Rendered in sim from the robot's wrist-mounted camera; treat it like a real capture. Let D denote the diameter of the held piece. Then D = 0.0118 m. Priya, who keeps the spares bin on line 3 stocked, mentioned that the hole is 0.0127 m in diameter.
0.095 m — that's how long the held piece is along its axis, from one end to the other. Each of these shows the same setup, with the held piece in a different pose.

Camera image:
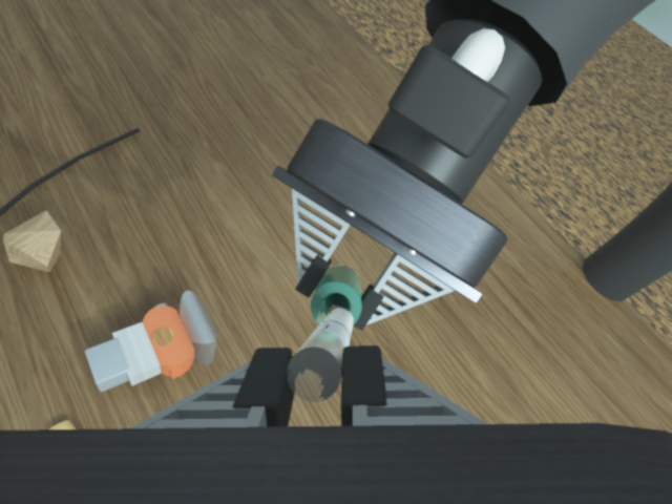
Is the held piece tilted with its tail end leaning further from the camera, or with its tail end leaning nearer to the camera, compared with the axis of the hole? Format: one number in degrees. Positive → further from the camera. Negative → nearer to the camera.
-10
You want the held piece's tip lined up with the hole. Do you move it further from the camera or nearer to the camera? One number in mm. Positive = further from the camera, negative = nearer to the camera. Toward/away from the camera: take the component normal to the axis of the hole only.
-3
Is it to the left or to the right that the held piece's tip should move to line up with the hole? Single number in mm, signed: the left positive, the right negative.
3
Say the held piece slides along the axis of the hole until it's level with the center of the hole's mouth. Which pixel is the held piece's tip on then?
(341, 314)

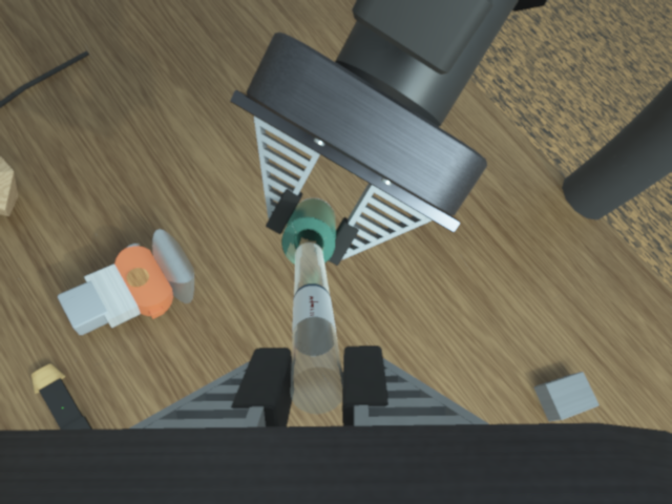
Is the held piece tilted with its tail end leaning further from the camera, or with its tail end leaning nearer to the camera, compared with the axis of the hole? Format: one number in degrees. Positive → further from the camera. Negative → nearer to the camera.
-1
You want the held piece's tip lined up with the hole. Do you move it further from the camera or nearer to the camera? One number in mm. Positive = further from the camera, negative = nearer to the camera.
-3
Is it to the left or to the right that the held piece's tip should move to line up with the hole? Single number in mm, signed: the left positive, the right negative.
1
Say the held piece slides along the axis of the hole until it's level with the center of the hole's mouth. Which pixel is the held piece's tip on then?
(310, 250)
